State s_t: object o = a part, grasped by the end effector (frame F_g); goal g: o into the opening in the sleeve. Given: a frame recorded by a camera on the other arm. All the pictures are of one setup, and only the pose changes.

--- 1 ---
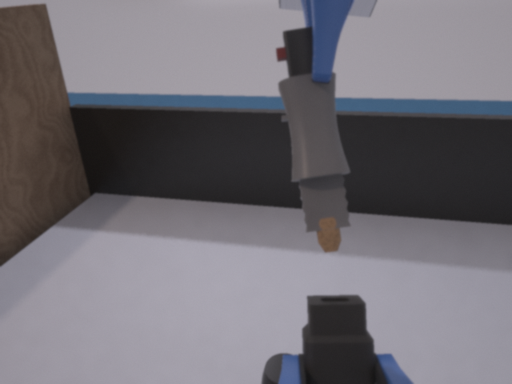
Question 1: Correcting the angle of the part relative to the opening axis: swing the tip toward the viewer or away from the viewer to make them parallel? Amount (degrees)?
2° toward

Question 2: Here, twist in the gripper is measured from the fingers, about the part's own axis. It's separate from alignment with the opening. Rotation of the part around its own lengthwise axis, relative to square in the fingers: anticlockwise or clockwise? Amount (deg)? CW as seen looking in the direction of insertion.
0°

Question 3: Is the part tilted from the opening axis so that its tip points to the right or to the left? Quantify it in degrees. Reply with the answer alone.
6° right

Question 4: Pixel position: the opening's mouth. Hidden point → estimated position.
(335, 299)

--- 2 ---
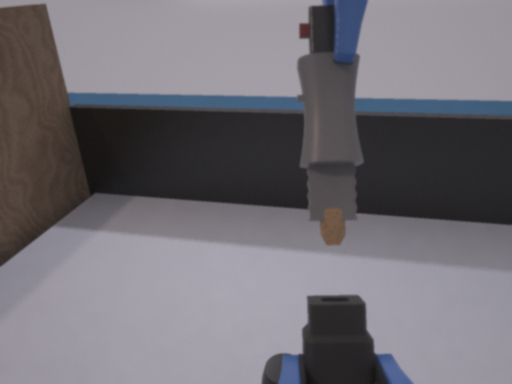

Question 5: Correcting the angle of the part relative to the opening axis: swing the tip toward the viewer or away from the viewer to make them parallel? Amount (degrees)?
0°

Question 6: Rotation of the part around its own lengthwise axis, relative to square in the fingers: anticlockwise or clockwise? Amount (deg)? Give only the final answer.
0°

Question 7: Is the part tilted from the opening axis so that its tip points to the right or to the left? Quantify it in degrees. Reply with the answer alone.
0°

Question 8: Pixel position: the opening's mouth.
(335, 299)

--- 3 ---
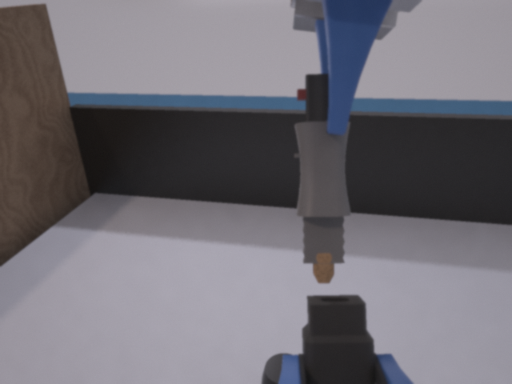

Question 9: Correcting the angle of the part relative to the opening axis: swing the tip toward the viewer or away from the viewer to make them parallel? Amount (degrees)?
5° toward

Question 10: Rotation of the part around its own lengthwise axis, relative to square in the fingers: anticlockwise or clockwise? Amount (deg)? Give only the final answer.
0°

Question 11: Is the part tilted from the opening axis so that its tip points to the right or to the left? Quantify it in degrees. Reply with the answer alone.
1° left

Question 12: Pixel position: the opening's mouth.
(335, 299)

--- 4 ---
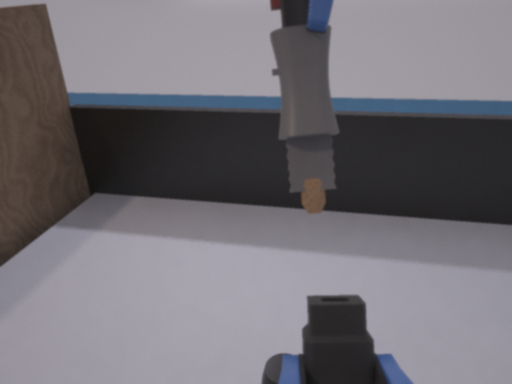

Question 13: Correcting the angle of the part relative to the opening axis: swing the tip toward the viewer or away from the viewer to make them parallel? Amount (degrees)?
7° toward

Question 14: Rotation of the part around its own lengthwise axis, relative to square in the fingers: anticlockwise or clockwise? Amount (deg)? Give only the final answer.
3° clockwise

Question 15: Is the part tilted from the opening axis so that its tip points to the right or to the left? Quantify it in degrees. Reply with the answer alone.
3° right

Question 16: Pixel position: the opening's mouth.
(335, 299)

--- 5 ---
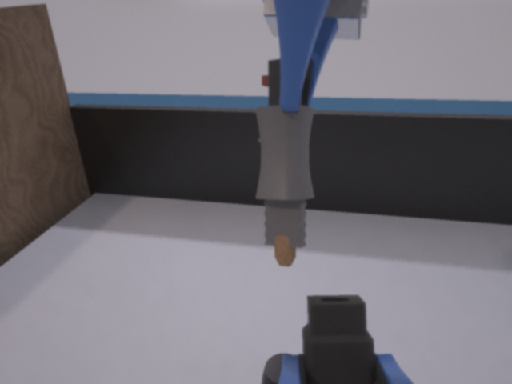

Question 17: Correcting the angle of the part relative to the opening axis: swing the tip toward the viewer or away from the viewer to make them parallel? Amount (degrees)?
6° toward

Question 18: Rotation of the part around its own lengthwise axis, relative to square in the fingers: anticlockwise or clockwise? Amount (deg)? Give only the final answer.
16° clockwise

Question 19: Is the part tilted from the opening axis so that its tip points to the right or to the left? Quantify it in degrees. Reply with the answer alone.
2° left

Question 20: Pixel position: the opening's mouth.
(335, 299)

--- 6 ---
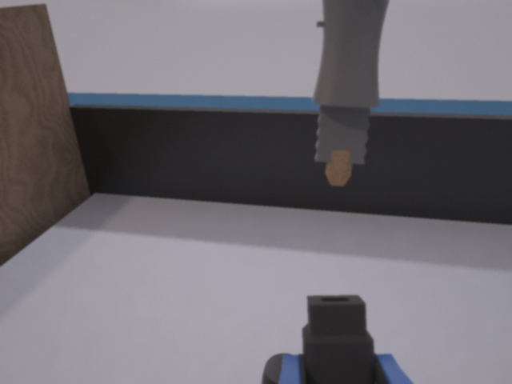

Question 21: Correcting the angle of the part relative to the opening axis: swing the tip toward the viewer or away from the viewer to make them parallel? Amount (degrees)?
20° toward

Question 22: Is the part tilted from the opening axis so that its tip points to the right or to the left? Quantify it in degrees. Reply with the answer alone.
7° left

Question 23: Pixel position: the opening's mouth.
(335, 299)

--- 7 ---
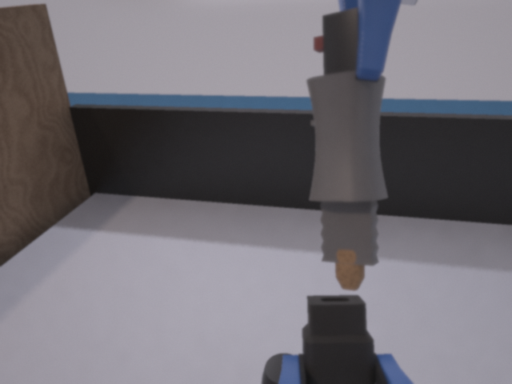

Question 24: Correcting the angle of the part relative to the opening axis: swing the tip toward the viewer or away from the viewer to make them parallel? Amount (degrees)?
6° toward

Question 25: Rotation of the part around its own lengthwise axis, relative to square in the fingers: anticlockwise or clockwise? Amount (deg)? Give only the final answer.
29° clockwise

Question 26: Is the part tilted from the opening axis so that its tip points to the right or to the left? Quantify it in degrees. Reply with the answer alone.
1° left

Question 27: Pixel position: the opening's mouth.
(335, 299)

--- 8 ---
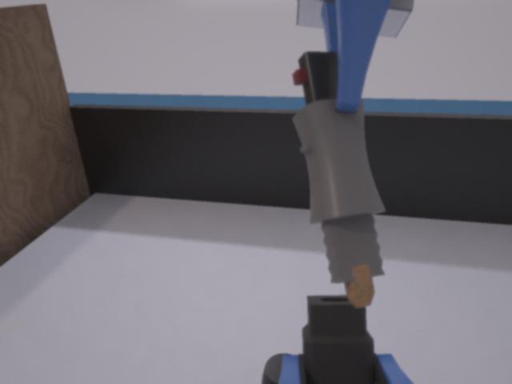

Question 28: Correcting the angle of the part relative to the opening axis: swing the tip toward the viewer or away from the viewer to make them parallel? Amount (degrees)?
4° away

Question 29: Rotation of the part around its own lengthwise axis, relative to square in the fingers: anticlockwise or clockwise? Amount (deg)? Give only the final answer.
21° anticlockwise

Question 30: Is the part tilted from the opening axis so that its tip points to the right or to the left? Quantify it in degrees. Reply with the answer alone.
8° right

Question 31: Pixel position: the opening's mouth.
(335, 299)
